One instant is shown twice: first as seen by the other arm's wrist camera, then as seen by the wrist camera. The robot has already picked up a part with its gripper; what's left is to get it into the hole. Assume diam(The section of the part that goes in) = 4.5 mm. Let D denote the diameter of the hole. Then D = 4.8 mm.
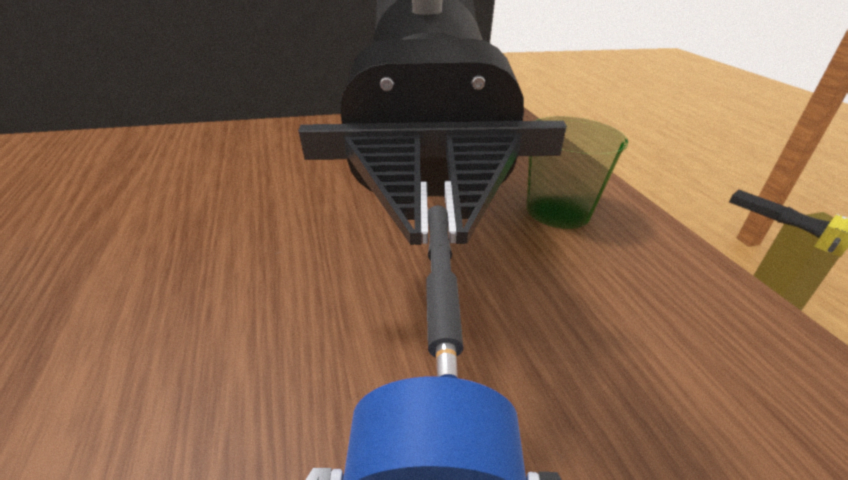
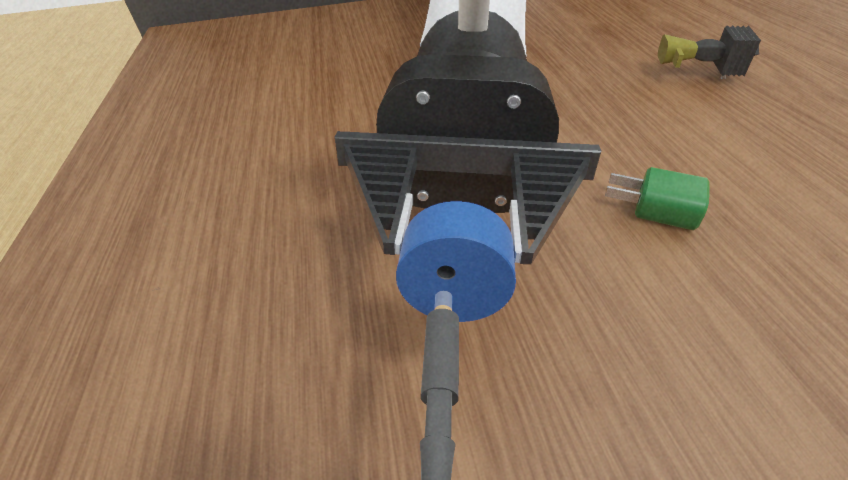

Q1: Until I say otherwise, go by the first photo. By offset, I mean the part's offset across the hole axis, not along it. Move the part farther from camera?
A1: No

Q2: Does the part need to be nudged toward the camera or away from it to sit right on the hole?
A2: Toward it

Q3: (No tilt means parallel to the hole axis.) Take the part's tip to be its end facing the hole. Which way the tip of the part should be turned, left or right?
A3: It should be turned to the left.
